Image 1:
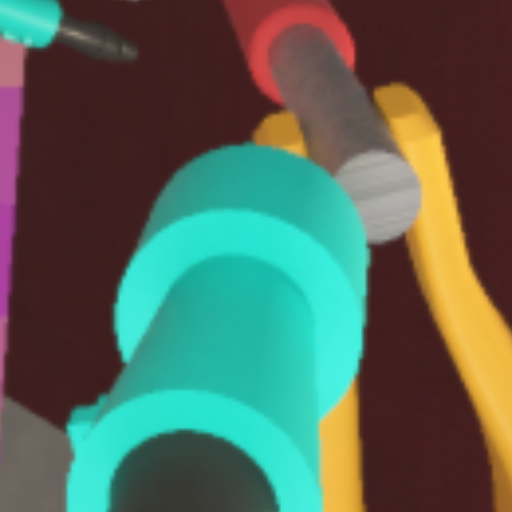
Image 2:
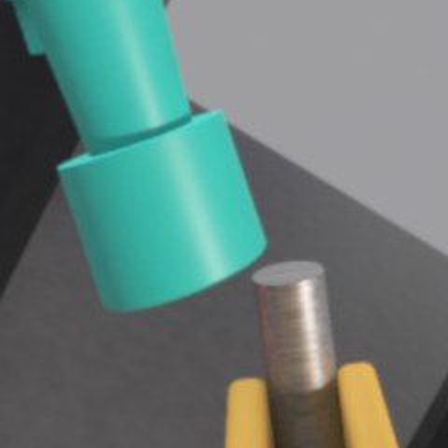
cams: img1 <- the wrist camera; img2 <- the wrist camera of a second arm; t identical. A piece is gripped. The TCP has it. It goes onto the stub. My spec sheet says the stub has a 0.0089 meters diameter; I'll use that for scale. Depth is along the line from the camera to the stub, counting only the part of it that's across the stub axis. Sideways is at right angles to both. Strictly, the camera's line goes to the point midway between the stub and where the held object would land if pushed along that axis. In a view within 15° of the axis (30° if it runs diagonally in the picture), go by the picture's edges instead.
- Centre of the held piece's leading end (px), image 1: [256, 249]
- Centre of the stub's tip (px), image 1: [375, 197]
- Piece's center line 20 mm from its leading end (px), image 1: [233, 342]
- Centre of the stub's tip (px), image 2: [287, 272]
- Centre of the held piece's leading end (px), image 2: [186, 272]
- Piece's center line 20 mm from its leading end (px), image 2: [134, 117]
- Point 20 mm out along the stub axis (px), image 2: [267, 113]
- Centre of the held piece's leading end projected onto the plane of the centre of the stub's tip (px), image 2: [188, 289]
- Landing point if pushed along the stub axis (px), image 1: [254, 241]
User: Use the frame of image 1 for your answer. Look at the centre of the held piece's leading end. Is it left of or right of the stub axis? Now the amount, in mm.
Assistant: 12.3 mm left
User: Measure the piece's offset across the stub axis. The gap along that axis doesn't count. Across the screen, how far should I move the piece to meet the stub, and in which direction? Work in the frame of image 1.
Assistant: 12.3 mm to the right
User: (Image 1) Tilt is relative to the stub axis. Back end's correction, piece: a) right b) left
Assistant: a
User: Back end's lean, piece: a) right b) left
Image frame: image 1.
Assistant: b
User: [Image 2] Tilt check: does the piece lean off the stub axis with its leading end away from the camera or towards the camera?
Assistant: Towards
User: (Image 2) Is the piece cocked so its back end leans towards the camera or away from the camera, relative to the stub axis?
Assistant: Away
